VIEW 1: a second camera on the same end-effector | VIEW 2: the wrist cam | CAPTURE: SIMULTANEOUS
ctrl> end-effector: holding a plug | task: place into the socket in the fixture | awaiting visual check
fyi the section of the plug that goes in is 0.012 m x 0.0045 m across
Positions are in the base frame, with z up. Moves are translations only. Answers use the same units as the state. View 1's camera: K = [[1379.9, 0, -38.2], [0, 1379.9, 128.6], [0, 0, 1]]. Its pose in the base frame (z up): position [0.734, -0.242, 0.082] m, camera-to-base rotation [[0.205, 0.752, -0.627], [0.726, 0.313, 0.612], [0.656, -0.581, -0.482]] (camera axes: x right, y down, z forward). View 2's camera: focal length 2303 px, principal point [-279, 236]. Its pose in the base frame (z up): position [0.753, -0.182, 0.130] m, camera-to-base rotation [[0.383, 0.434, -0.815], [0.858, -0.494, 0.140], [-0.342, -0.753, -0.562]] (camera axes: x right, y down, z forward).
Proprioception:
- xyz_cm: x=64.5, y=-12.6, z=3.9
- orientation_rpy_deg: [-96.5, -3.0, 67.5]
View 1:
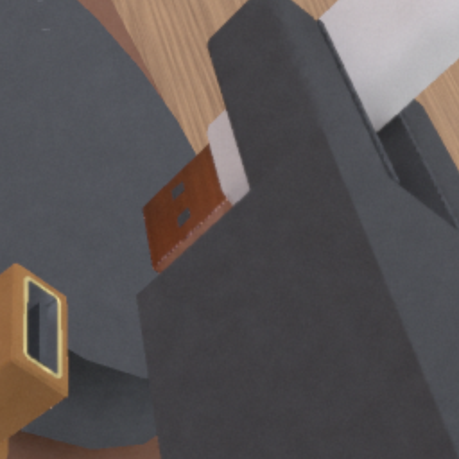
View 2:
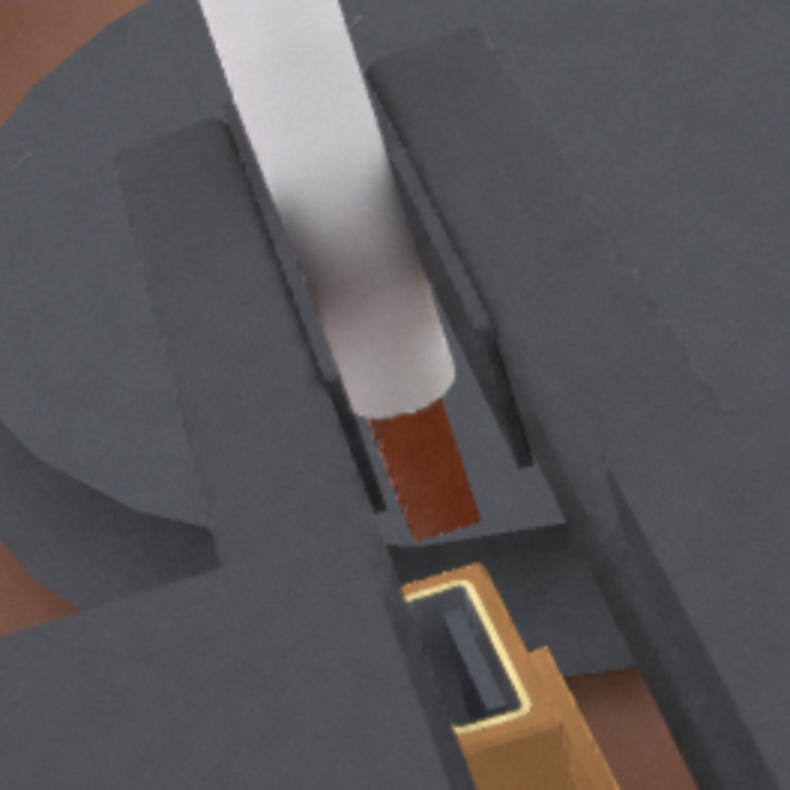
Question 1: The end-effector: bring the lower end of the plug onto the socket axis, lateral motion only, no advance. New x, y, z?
x=64.4, y=-12.6, z=3.9
